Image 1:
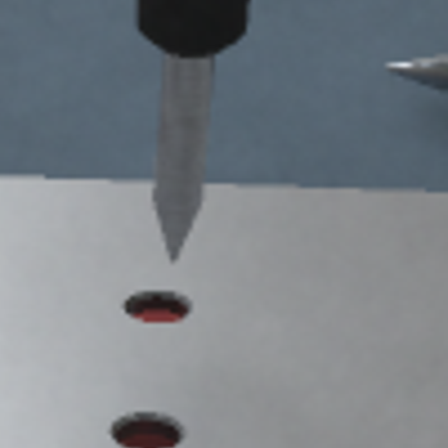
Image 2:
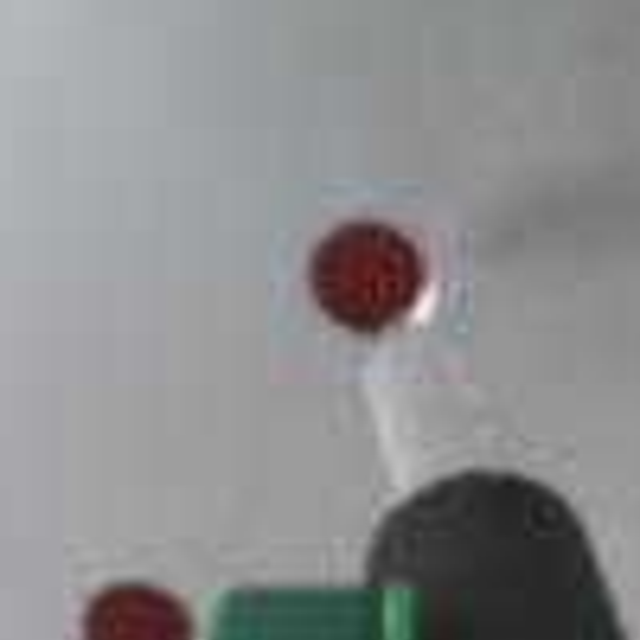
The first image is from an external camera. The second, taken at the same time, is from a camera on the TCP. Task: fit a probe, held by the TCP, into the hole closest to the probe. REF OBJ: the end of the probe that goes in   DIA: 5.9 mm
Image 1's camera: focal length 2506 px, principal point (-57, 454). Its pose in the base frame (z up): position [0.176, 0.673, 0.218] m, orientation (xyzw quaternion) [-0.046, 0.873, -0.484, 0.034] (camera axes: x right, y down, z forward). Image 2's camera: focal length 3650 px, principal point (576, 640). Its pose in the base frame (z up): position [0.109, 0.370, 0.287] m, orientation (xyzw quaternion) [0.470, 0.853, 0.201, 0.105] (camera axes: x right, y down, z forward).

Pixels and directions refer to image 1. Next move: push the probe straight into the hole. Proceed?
Not yet. Tilt the probe's back end 10° farther from the camera, pivoting on its leading end. Shift the probe 0.002 m left and 0.002 m farther from the camera. Then slide it straight in.
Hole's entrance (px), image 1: (158, 306)
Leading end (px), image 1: (173, 259)
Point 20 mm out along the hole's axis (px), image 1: (163, 156)
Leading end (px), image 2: (399, 317)
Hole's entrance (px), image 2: (368, 282)
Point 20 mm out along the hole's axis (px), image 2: (354, 405)
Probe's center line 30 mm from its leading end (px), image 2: (471, 549)
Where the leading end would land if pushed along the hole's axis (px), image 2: (402, 274)
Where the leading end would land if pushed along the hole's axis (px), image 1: (171, 313)
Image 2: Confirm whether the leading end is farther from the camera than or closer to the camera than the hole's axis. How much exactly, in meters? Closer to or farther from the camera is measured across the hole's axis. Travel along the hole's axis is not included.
Closer, 0.001 m
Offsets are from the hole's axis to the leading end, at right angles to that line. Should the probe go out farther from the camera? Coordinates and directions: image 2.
Yes
